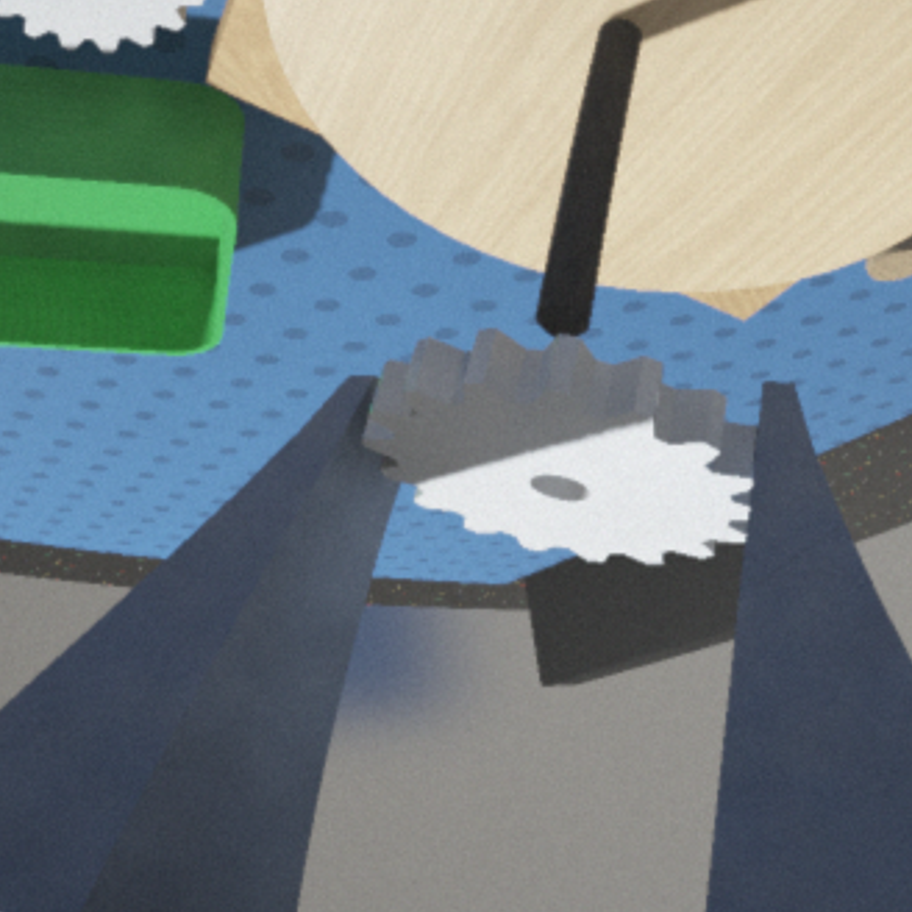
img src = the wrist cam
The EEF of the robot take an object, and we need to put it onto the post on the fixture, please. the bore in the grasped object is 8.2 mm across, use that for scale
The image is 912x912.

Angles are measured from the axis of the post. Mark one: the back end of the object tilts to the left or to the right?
left
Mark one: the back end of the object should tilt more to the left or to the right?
right
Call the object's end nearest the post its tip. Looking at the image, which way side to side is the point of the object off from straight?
Right
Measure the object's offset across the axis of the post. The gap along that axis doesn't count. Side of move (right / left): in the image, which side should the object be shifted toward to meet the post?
Left
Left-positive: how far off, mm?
-3.6 mm
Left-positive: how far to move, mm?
3.6 mm
